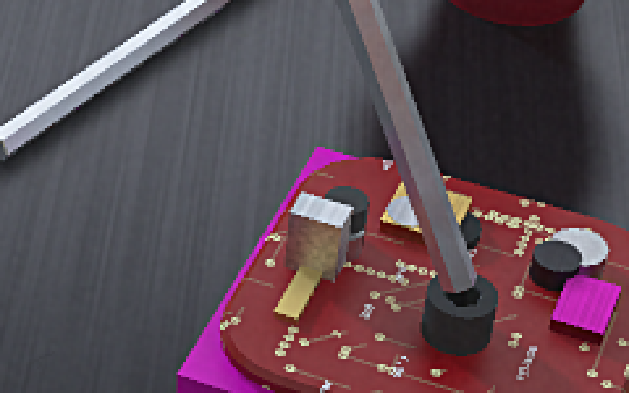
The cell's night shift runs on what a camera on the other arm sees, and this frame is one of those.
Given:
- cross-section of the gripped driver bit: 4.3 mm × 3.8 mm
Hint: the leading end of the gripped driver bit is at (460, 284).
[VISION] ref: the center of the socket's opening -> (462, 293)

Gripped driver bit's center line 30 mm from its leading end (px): (380, 66)

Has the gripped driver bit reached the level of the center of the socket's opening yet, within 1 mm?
No
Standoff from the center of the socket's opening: 4 mm
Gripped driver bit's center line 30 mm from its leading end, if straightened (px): (497, 77)
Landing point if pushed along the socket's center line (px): (455, 310)

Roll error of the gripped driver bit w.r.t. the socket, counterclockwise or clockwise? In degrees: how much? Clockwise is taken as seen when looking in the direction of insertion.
Counterclockwise, 5°

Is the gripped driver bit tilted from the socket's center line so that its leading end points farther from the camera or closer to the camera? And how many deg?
Closer, 6°

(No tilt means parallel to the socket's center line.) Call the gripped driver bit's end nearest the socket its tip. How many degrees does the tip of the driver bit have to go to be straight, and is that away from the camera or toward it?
6°, away from the camera

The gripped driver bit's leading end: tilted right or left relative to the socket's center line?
Right

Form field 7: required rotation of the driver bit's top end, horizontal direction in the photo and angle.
Right, 25°

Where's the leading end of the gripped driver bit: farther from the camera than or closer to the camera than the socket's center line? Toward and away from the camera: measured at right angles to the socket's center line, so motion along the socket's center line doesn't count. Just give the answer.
Closer
